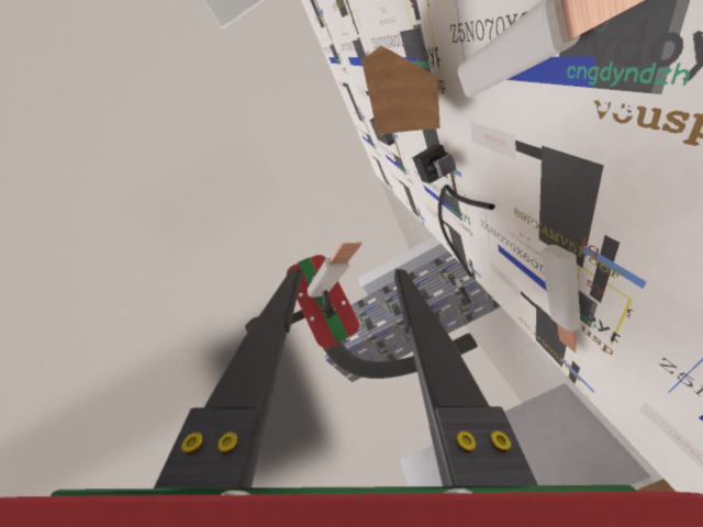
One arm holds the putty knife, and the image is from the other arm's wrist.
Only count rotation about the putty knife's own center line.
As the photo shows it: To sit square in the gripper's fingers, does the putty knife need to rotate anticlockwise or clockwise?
Anticlockwise

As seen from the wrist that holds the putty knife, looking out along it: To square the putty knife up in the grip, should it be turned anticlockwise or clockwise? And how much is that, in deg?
15° clockwise
